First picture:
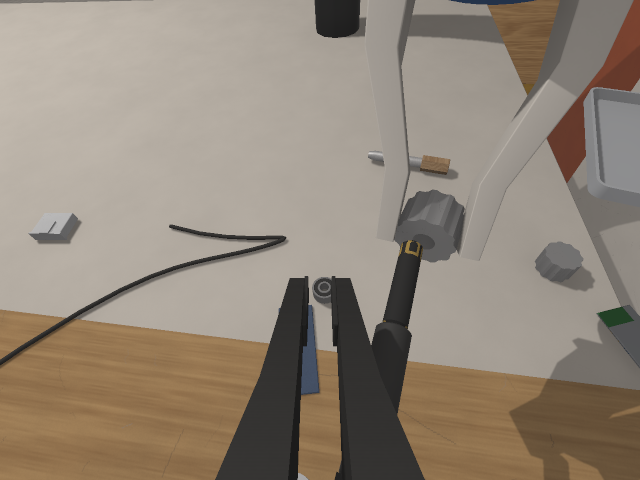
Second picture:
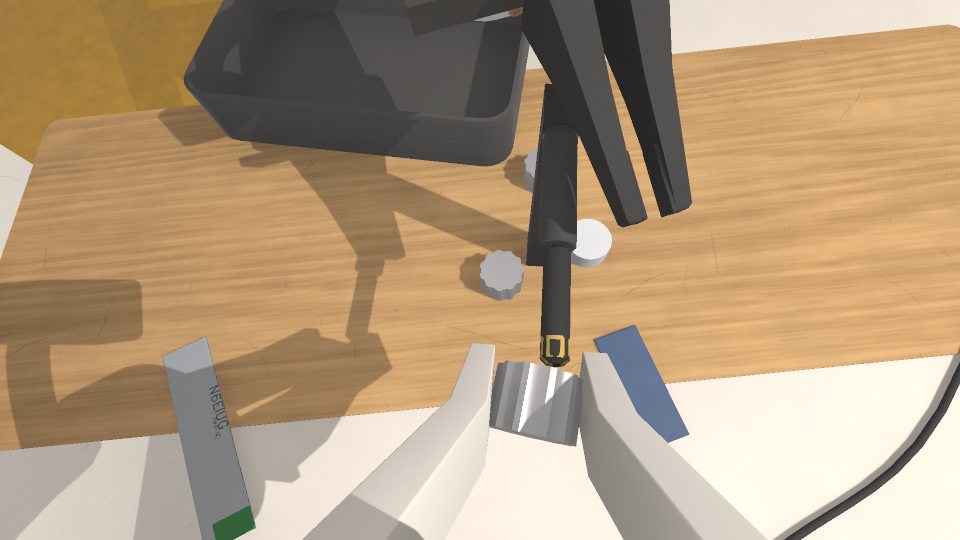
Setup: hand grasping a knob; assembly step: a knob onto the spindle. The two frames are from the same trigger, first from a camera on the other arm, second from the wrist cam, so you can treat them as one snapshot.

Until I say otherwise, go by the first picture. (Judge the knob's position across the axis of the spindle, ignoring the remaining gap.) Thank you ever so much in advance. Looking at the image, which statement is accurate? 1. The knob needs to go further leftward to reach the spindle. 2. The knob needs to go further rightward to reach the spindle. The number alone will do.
1
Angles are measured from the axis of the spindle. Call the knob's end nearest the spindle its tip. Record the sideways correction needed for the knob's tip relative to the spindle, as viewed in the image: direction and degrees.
Right, 8°
